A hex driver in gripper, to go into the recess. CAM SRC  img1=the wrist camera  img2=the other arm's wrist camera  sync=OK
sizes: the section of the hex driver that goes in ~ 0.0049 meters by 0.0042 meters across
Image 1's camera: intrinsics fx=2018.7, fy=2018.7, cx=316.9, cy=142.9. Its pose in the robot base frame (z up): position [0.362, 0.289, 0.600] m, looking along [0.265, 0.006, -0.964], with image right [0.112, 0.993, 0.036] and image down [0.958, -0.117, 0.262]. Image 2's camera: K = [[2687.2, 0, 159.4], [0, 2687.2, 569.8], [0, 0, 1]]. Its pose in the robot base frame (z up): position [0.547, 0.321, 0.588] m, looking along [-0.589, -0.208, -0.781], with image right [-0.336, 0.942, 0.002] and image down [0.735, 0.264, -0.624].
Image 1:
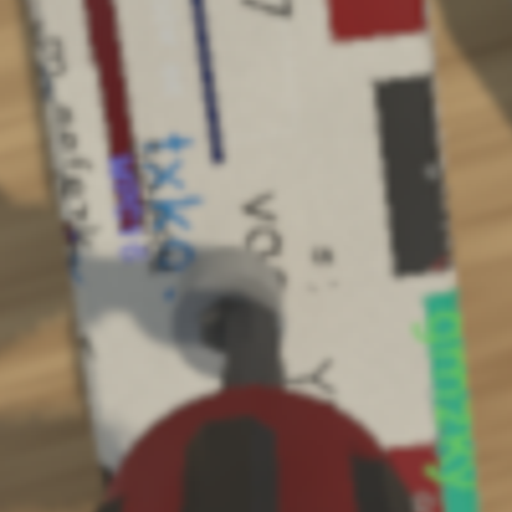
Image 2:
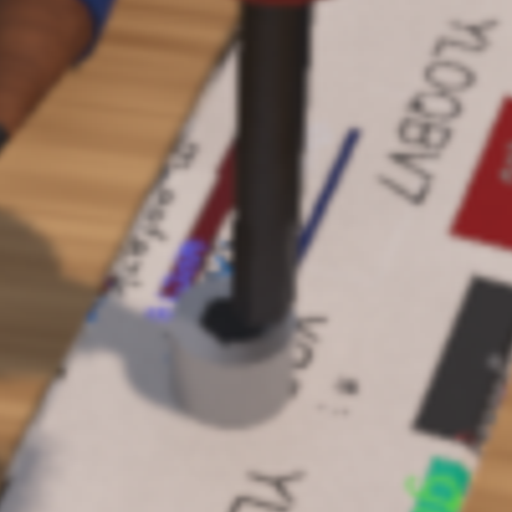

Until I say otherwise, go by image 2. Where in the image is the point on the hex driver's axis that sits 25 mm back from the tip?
[275, 34]
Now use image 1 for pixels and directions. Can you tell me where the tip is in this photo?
[253, 326]
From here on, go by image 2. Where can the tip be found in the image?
[262, 307]
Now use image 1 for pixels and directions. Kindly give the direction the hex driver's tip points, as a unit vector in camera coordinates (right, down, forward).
[-0.04, -0.26, 0.96]
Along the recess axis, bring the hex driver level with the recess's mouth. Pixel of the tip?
[253, 319]
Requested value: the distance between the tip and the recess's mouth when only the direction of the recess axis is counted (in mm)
1.6 mm
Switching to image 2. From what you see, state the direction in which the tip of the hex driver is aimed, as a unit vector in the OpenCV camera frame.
[0.00, 0.62, 0.78]
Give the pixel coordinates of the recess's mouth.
[233, 319]
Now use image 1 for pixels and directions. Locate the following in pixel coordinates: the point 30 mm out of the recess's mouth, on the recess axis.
[226, 487]
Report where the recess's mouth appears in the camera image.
[228, 327]
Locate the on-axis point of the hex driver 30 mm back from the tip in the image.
[255, 488]
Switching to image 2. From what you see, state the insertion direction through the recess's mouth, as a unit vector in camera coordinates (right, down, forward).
[0.00, 0.62, 0.78]
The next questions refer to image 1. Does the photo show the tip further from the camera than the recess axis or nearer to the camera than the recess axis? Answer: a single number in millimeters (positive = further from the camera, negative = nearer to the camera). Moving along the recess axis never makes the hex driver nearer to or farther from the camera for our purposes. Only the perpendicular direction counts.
-0.7
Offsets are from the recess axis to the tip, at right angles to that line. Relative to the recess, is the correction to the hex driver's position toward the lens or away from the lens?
Away from the lens
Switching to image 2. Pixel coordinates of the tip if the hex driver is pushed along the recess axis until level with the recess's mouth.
[261, 322]
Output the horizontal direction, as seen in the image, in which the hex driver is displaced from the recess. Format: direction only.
right
